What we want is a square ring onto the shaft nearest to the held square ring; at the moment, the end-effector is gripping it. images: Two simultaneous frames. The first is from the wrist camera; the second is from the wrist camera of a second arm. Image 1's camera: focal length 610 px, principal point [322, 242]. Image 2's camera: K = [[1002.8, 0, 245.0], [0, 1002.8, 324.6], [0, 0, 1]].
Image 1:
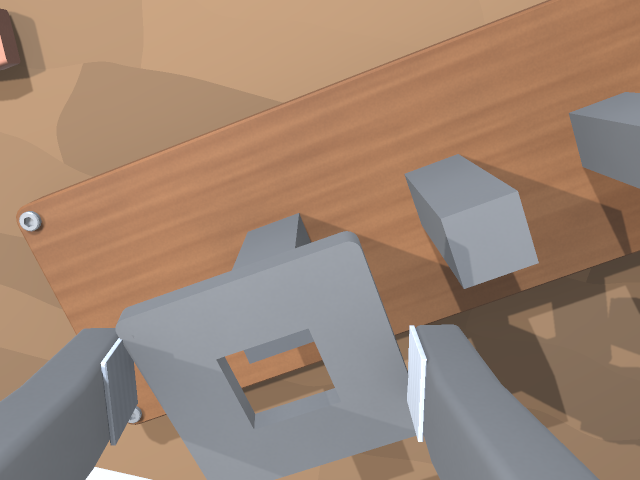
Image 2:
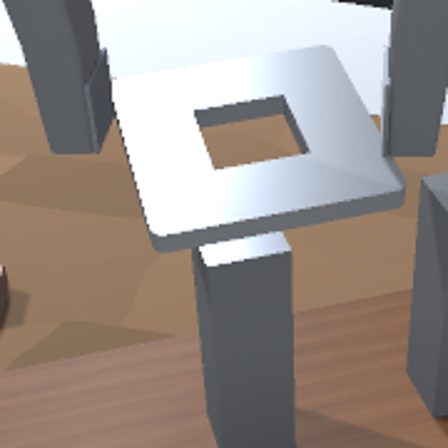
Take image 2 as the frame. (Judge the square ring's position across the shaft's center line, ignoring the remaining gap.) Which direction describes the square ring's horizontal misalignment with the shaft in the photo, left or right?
Right

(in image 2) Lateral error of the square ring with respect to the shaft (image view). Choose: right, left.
Right

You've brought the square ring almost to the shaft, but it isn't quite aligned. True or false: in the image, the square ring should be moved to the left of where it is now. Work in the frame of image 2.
True

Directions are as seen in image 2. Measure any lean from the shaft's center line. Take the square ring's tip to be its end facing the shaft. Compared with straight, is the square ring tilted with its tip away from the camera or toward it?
It's tilted with its tip away from the camera.

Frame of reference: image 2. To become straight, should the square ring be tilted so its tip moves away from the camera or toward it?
It should be tilted so its tip moves toward the camera.

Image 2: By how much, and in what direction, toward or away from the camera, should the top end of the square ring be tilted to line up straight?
9.6° away from the camera

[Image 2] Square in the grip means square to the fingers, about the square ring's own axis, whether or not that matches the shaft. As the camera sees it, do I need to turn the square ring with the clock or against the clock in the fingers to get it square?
with

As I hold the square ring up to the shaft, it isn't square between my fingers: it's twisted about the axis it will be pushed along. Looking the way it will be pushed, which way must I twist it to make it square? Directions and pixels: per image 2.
Clockwise

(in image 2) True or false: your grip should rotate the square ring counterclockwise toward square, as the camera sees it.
False

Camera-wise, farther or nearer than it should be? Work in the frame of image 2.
Nearer

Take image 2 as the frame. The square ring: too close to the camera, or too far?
Too close
